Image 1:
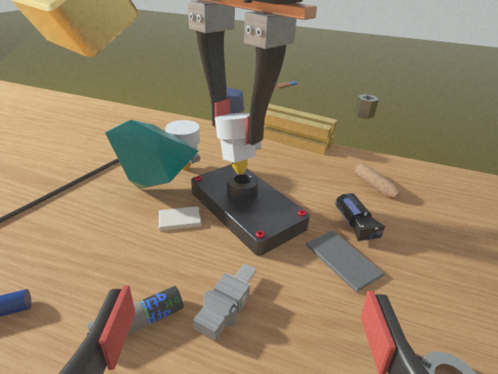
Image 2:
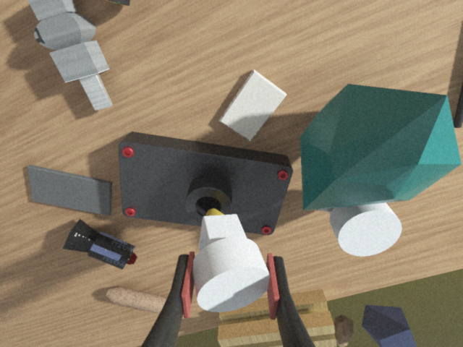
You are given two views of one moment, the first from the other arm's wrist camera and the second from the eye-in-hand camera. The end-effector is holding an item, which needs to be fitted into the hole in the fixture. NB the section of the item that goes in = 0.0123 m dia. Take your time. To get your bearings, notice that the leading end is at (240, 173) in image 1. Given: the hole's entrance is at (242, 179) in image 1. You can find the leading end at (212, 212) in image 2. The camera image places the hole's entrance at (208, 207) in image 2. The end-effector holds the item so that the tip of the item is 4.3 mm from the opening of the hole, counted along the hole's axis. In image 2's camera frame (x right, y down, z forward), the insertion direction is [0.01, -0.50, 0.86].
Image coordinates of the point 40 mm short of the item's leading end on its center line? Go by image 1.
(235, 122)

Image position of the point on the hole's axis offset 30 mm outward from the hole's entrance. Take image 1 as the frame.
(243, 145)

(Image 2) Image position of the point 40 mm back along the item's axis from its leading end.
(232, 280)

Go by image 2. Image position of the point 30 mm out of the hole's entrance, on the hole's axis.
(202, 249)

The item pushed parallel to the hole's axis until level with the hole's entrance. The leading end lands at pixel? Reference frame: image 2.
(212, 207)

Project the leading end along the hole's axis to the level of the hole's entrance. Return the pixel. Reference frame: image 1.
(240, 177)

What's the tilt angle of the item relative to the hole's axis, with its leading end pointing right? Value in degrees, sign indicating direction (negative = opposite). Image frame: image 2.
-16.5

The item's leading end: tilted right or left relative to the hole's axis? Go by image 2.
left

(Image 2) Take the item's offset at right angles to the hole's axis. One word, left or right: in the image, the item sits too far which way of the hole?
right

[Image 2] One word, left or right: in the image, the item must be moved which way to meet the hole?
left

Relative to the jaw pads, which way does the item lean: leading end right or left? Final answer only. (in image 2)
left

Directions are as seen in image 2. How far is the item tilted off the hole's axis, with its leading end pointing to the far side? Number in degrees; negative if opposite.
-4.1

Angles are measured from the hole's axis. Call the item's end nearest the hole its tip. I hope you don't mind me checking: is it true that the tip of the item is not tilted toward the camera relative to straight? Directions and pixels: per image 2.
No
